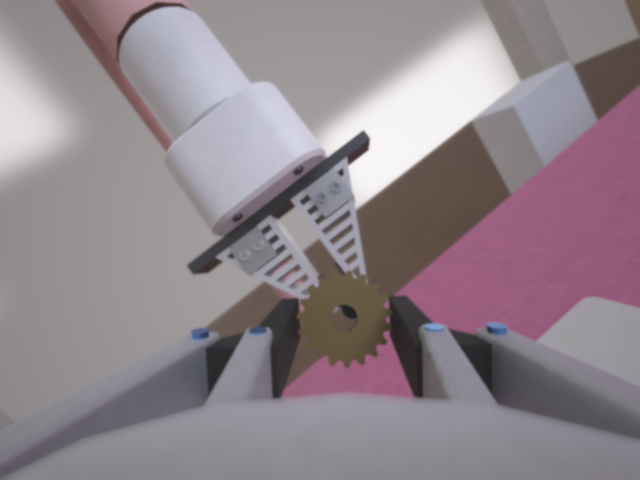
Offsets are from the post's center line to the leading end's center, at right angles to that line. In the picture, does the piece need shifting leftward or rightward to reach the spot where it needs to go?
It needs shifting rightward.
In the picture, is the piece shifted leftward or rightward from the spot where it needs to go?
It's shifted leftward.
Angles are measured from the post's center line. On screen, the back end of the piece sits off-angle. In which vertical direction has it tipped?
Up
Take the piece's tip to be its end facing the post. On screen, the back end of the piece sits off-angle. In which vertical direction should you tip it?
Down
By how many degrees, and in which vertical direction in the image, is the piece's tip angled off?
8° down
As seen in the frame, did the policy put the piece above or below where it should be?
Below
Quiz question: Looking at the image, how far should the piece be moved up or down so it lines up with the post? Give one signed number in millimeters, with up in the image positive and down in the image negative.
+0.9 mm
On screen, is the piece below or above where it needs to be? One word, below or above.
below
